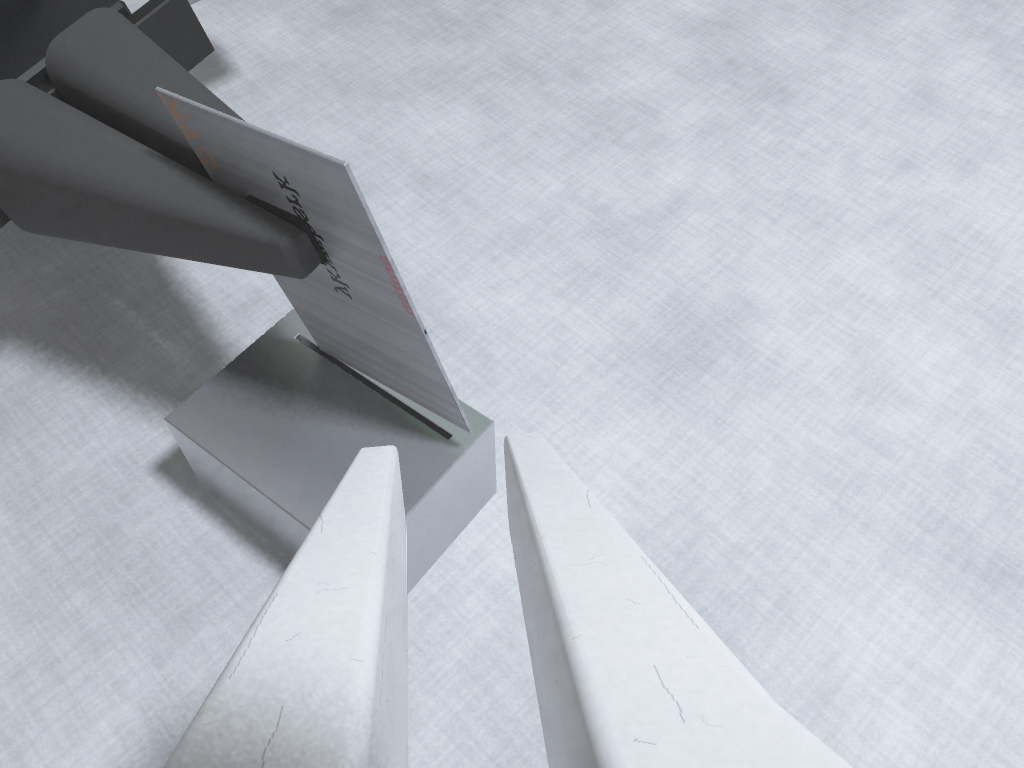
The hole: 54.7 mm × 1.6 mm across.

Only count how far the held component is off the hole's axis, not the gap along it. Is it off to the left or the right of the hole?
right
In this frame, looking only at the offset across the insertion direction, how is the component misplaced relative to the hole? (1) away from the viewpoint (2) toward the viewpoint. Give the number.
2
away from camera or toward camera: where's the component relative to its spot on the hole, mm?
toward camera, 6.1 mm
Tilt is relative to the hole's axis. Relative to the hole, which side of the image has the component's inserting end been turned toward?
Right
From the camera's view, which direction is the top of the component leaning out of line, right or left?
Left
